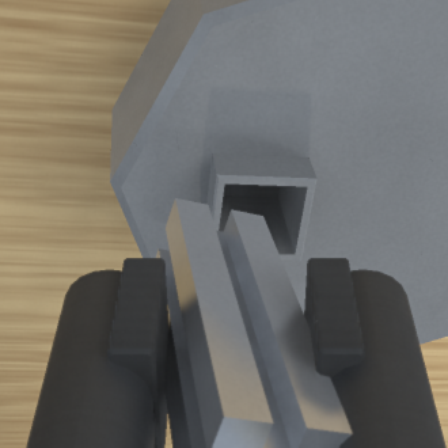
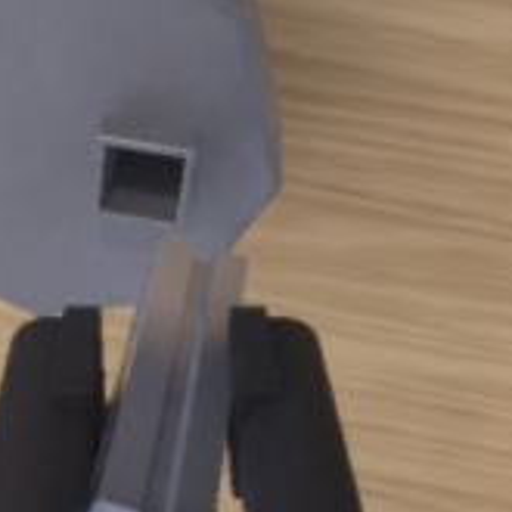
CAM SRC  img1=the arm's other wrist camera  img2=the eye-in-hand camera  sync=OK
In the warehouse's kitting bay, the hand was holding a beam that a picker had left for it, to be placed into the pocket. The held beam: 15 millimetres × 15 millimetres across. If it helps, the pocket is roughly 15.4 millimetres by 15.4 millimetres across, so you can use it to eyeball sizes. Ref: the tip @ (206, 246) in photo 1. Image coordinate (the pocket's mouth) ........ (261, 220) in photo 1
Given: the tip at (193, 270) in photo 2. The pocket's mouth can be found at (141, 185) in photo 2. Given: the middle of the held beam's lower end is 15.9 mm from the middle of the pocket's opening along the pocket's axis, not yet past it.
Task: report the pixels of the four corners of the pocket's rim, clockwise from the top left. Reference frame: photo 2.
(104, 144), (186, 158), (175, 223), (99, 210)

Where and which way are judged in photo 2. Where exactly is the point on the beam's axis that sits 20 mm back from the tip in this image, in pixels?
(174, 361)

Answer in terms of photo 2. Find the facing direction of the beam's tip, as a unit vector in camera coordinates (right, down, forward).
[0.17, -0.62, 0.77]

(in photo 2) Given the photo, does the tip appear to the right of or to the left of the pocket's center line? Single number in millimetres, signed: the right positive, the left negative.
12.4

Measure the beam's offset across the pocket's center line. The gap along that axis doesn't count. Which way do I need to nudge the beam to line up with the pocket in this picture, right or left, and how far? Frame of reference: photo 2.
Left, 12.4 mm

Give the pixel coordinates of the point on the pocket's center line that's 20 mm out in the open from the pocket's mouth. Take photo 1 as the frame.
(278, 290)

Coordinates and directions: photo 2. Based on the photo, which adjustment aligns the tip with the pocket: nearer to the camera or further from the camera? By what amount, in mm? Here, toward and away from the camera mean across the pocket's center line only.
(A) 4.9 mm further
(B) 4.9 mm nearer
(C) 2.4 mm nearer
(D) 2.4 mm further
B

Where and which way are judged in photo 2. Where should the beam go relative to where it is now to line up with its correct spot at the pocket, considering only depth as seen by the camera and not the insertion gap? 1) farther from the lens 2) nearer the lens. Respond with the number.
2

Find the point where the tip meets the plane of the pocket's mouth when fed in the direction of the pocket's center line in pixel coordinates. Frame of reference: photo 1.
(198, 193)

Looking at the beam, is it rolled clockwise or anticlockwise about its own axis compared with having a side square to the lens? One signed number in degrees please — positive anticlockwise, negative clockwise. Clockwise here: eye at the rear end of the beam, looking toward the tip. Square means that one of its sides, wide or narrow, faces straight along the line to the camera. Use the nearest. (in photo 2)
-11.5

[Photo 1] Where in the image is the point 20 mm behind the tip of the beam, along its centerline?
(225, 320)

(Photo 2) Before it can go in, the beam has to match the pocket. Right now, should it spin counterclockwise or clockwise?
counterclockwise

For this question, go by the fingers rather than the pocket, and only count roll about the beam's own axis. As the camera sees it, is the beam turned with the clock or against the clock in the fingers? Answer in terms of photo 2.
with

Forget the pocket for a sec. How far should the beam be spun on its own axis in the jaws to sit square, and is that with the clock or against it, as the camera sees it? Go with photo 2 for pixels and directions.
18.2 degrees against the clock

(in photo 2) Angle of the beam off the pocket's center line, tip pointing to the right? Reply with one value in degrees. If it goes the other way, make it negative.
2.3

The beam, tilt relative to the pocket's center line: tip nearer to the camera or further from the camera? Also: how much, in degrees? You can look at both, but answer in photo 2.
Nearer, 5.5°

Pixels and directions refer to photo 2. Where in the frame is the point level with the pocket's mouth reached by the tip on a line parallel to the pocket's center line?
(200, 217)

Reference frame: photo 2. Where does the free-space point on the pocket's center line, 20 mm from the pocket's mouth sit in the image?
(123, 250)
